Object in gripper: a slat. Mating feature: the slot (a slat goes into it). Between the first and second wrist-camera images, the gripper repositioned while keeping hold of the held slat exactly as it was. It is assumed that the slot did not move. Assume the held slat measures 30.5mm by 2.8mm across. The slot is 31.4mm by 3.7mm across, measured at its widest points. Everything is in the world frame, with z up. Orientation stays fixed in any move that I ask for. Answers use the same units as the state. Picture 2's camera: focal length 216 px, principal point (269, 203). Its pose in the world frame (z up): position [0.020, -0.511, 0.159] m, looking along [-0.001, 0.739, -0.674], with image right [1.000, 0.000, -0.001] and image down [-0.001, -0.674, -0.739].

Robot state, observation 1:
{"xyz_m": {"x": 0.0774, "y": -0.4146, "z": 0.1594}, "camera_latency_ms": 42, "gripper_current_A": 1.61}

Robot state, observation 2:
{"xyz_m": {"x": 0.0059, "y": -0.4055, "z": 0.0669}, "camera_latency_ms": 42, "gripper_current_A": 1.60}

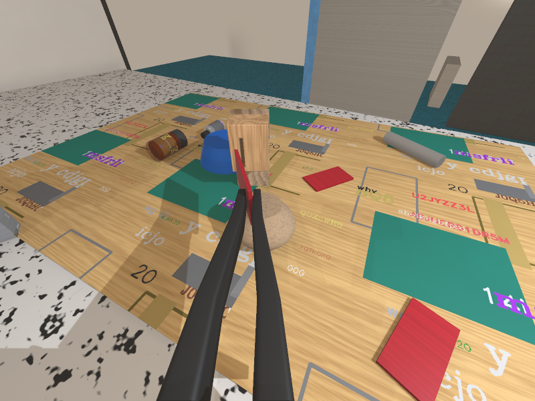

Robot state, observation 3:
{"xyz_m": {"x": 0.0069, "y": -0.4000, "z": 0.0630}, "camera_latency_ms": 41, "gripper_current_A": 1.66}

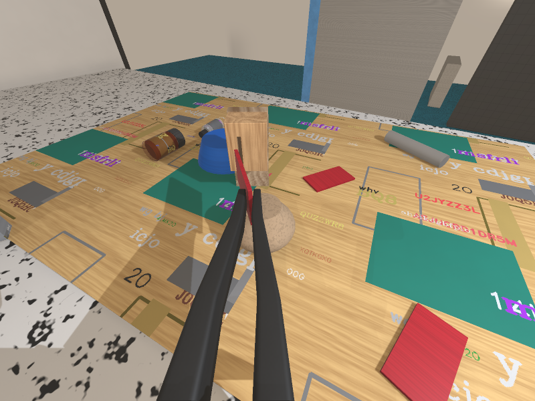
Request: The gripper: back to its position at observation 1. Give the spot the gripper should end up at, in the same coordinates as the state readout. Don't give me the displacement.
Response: {"x": 0.0774, "y": -0.4146, "z": 0.1594}

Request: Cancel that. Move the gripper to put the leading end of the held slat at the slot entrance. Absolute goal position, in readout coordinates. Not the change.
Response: {"x": 0.0069, "y": -0.3772, "z": 0.0627}

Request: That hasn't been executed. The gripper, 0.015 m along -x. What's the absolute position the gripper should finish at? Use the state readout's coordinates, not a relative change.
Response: {"x": -0.0081, "y": -0.4000, "z": 0.0630}

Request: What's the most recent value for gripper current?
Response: 1.66 A
